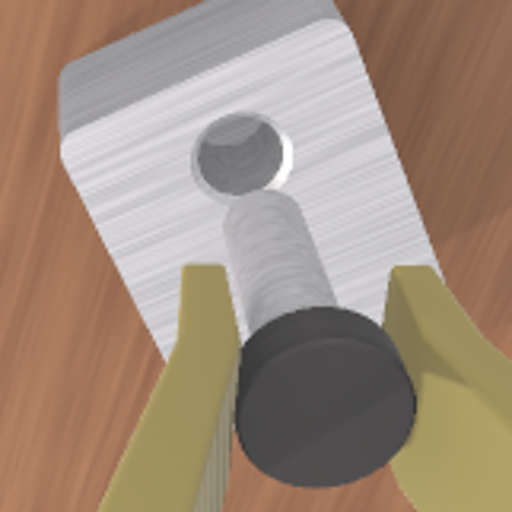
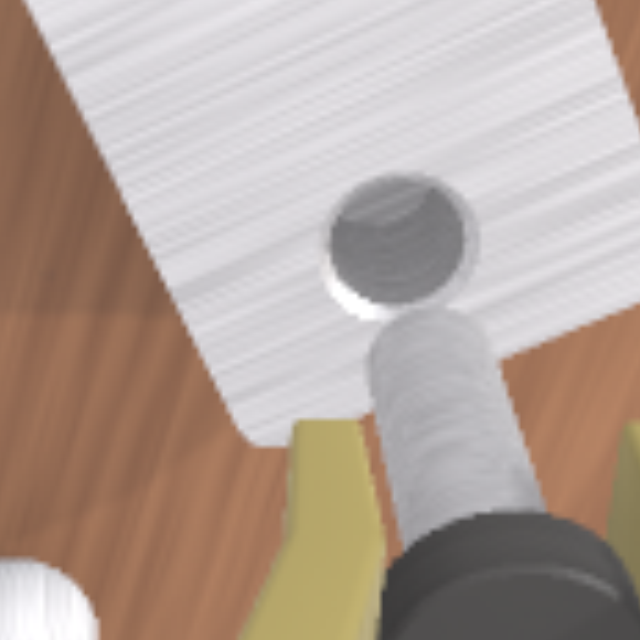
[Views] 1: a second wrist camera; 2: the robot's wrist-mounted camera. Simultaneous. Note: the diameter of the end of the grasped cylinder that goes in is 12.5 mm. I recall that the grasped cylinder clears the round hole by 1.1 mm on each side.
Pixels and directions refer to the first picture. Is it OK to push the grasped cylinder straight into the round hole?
Yes. It's lined up and straight, so push it straight in.
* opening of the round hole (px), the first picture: (241, 159)
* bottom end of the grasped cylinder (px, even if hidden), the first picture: (261, 222)
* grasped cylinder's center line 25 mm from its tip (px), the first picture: (287, 299)
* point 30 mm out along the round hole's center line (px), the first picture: (265, 238)
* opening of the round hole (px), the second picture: (398, 249)
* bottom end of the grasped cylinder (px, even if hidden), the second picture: (428, 357)
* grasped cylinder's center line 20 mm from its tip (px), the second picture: (455, 459)
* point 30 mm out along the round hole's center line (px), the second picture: (435, 376)
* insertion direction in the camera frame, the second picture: [0.00, -0.53, 0.85]
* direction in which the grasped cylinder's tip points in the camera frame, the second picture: [0.00, -0.54, 0.84]
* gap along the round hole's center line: 25.2 mm
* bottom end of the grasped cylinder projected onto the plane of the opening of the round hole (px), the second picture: (397, 252)
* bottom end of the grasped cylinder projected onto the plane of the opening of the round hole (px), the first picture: (241, 157)

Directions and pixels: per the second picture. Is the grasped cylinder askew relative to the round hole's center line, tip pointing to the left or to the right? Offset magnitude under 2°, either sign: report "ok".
ok
